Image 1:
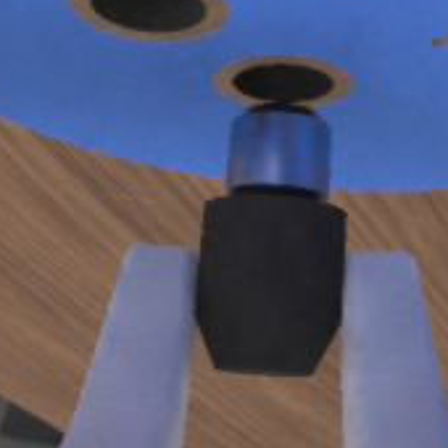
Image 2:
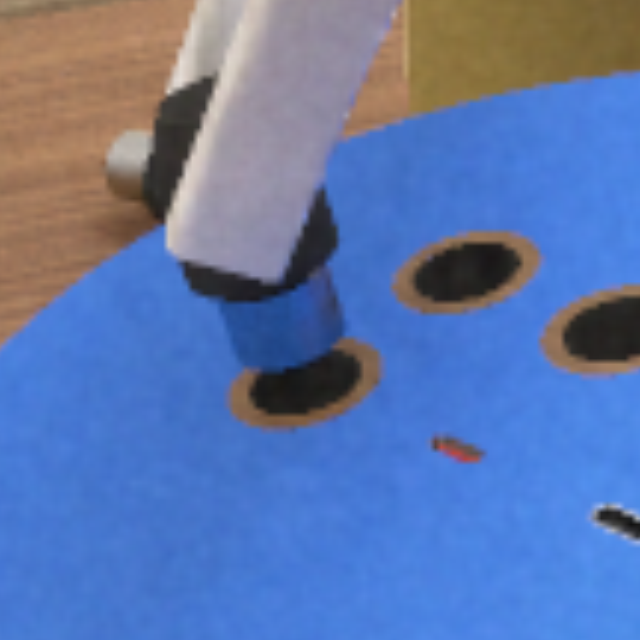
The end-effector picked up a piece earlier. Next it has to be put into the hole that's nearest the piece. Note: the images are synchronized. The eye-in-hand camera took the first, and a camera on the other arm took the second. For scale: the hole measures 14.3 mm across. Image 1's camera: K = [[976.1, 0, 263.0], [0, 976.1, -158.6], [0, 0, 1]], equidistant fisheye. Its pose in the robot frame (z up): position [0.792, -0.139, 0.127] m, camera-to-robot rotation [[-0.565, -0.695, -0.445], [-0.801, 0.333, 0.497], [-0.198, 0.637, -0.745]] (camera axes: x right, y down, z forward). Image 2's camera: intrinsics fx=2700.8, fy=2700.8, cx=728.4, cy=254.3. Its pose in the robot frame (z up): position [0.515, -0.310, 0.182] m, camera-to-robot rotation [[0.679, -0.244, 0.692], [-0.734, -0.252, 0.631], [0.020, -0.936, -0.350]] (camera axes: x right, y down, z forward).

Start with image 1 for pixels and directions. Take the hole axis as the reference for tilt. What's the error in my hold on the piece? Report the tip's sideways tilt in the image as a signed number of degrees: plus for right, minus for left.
2°

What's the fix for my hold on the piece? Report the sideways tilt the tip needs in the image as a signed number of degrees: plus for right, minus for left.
-2°

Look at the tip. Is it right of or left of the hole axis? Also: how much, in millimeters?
0 mm
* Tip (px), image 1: (282,114)
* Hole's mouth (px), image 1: (283,83)
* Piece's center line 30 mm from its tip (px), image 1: (266,329)
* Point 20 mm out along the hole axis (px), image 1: (278,221)
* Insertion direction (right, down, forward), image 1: [0.04, -0.80, 0.60]
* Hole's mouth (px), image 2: (305,382)
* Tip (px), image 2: (295,352)
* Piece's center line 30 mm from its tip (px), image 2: (223,141)
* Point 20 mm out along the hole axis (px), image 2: (264,246)
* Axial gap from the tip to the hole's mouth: 5 mm
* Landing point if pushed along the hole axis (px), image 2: (304,382)
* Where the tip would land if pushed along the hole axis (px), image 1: (283,84)
